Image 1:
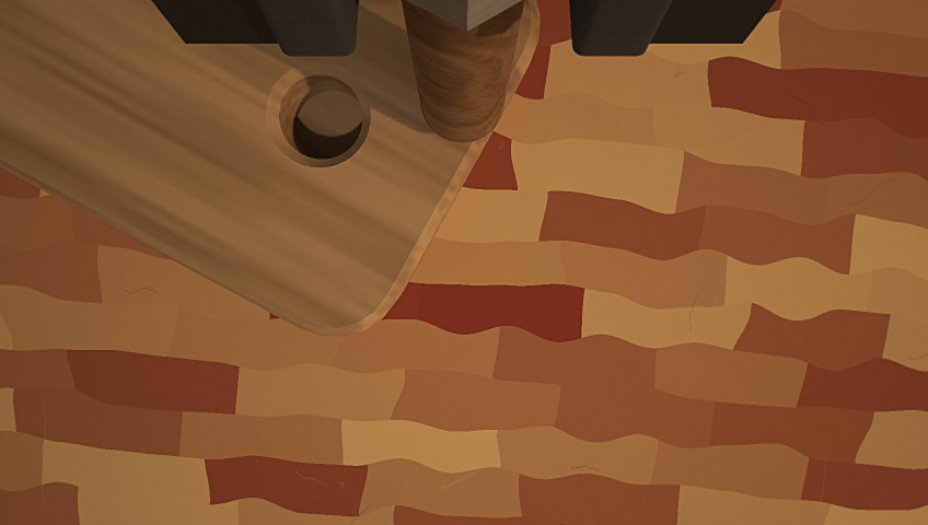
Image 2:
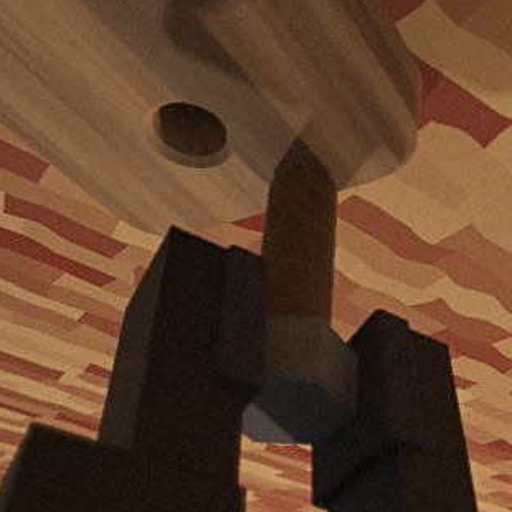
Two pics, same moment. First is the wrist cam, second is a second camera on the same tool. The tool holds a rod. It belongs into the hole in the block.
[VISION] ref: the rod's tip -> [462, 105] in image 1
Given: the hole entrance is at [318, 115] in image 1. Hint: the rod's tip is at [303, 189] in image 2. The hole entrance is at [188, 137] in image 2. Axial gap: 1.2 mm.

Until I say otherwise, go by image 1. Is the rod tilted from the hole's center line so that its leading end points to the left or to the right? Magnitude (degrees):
1.3° right

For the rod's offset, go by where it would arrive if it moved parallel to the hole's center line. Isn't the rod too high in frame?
Yes

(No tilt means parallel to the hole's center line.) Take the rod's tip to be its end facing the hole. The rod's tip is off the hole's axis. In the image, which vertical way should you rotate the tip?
Up

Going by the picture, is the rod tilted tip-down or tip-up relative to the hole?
tip-down

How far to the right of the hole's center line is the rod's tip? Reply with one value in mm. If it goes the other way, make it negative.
22.9
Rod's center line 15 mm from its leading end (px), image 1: [462, 55]
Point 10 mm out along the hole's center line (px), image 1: [299, 98]
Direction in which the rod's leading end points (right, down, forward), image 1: [-0.01, 0.12, 0.99]
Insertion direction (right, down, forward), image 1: [-0.03, -0.07, 1.00]
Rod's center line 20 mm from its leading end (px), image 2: [296, 269]
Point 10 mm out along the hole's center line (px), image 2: [176, 182]
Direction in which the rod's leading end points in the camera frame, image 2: [0.06, -0.82, 0.56]
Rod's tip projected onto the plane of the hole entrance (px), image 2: [304, 184]
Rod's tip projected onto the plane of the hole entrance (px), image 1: [462, 107]

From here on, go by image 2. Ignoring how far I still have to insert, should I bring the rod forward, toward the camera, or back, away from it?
I should bring it forward.

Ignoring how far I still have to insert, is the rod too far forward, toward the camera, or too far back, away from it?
It's too far back.
